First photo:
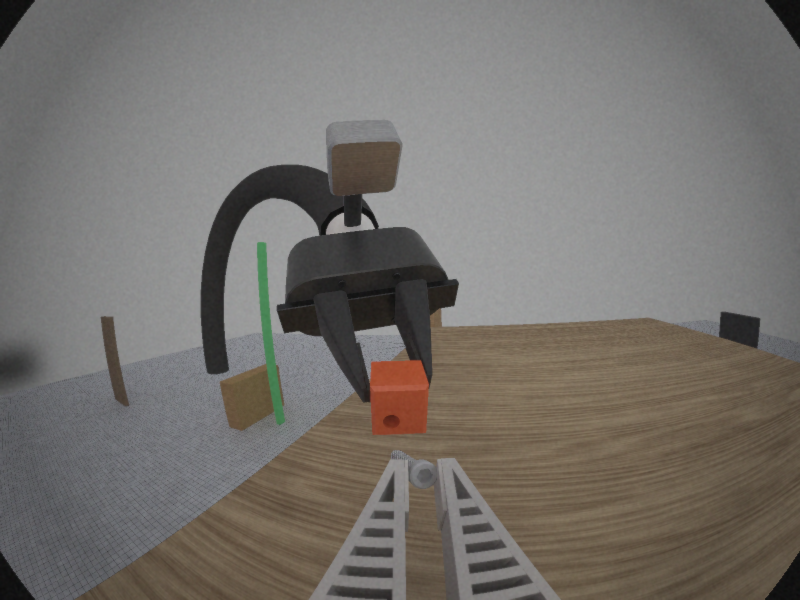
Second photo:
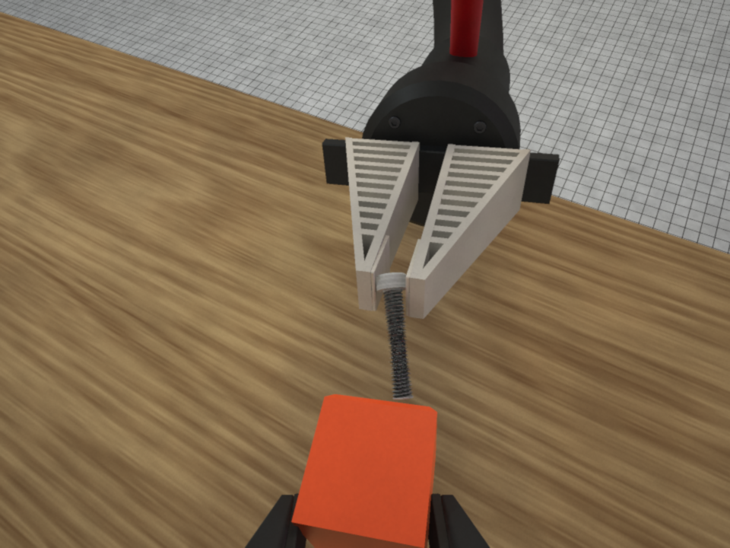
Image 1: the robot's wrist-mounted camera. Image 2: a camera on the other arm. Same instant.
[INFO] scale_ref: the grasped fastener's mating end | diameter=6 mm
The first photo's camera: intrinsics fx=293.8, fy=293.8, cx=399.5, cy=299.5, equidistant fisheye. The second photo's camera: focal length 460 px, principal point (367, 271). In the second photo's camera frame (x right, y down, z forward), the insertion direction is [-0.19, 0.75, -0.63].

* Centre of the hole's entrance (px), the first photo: (391, 421)
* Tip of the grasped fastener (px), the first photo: (396, 456)
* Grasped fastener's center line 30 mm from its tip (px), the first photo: (419, 472)
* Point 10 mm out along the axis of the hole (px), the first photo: (392, 435)
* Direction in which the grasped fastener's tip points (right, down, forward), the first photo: [-0.25, 0.32, 0.91]
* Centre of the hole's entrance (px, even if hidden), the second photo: (401, 431)
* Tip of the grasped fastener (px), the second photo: (403, 398)
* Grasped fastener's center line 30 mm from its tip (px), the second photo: (392, 292)
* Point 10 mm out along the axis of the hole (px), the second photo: (406, 393)
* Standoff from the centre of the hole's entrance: 13 mm
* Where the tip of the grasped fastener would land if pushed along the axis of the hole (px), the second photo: (396, 444)
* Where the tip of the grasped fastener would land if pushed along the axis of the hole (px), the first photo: (395, 437)

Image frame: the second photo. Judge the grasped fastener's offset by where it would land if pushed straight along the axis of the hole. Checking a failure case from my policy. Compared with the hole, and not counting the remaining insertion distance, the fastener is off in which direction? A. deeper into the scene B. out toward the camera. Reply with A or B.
A

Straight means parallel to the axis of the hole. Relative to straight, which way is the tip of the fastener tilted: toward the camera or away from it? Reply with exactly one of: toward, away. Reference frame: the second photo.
away

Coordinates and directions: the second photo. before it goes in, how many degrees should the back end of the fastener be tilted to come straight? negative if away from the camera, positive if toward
-30.1°

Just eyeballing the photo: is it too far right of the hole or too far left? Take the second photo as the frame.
It's too far left.

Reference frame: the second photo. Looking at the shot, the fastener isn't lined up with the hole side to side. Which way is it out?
Left
